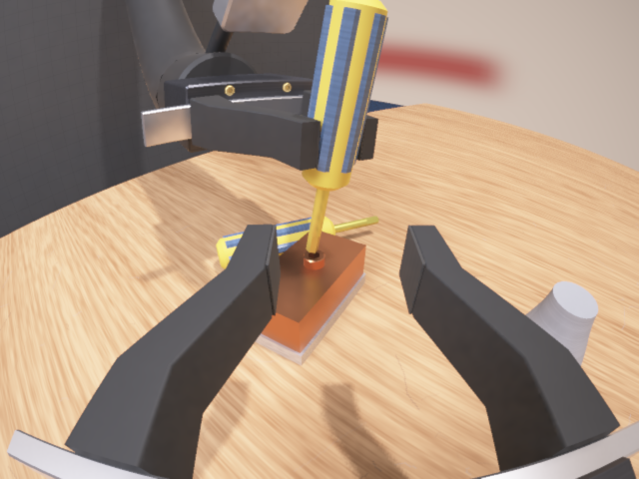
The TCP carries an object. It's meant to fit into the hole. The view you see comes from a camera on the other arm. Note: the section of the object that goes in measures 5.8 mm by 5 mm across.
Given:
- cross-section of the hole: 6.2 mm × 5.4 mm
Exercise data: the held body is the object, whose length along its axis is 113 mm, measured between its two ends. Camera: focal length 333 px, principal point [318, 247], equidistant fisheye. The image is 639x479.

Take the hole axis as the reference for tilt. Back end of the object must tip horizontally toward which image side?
Left
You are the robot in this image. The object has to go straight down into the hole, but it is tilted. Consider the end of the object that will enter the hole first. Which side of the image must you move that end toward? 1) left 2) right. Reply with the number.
2
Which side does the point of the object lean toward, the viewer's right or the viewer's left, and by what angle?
The viewer's left, 8°
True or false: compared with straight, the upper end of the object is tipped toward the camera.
True
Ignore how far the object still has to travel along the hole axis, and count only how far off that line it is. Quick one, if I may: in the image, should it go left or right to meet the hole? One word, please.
right
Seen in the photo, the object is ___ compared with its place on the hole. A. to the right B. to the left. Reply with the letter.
B
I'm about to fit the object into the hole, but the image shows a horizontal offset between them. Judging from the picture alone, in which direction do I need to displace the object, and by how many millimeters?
Right, 1.1 mm.
